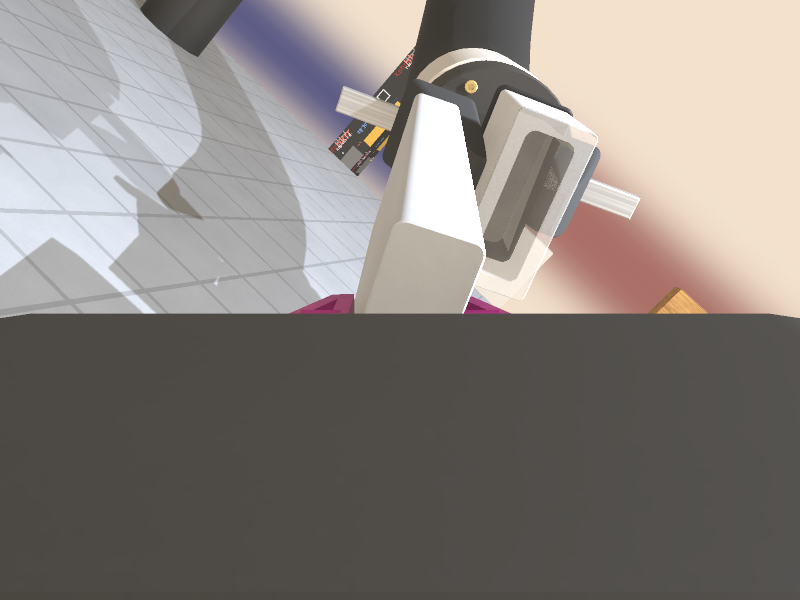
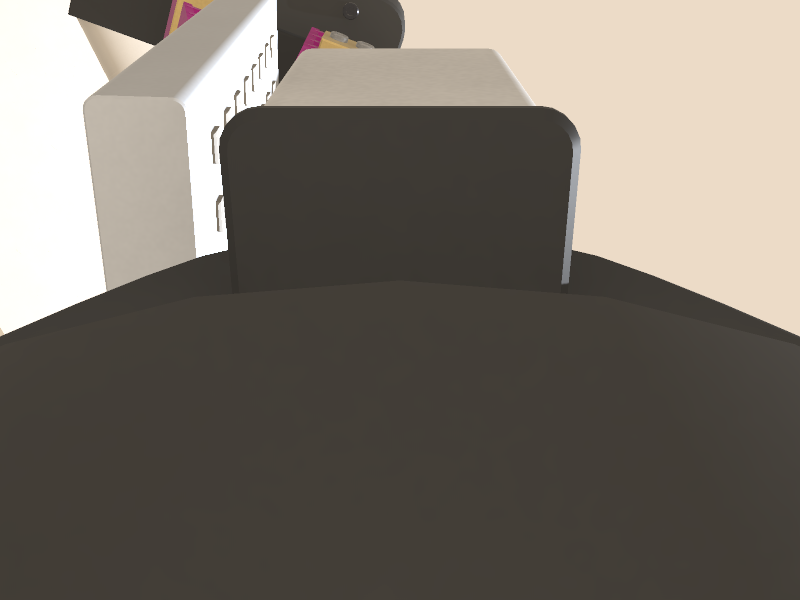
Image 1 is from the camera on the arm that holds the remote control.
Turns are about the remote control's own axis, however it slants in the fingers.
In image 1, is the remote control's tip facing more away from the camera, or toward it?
away

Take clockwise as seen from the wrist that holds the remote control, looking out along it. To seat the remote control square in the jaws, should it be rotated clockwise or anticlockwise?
anticlockwise
